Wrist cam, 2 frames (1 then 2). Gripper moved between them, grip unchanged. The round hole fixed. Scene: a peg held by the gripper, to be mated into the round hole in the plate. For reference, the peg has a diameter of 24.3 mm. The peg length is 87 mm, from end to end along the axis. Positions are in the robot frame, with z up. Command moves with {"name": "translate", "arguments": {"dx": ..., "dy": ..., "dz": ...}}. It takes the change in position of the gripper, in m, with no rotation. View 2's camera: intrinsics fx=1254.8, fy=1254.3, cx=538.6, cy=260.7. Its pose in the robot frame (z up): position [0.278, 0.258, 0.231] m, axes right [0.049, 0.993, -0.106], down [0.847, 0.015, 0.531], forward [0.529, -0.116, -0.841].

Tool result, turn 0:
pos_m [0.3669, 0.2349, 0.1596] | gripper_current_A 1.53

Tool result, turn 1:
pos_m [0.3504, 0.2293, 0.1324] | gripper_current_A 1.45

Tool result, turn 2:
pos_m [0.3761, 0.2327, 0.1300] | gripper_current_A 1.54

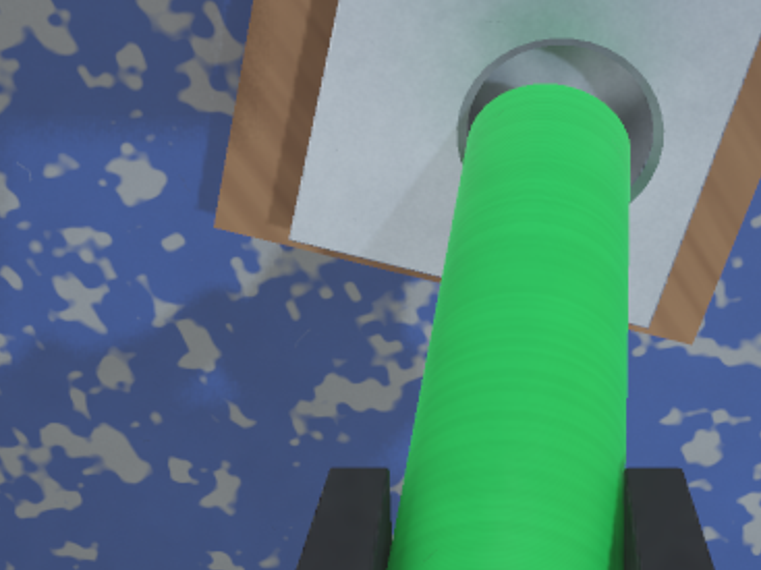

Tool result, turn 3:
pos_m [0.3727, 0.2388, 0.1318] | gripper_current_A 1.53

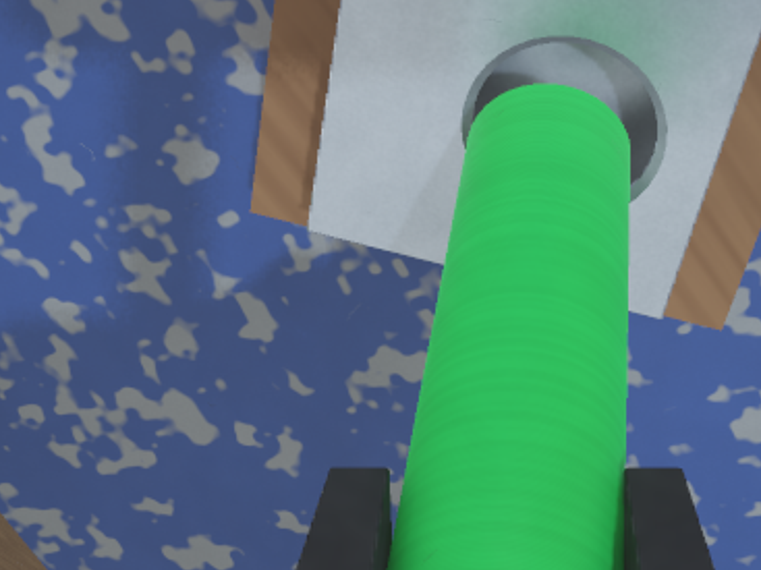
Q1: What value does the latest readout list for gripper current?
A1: 1.53 A

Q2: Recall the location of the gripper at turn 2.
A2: [0.3761, 0.2327, 0.1300]

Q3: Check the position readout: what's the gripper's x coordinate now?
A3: 0.3727
